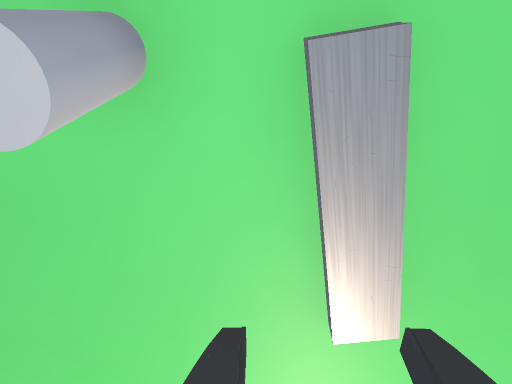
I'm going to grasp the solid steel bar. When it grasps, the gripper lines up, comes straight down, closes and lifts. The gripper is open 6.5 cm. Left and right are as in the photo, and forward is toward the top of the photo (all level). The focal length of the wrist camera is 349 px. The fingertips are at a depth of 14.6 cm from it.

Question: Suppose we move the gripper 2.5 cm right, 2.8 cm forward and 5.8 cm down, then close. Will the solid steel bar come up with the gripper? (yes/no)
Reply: yes

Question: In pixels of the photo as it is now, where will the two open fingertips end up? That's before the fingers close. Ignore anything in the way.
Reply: (297, 211) and (420, 211)
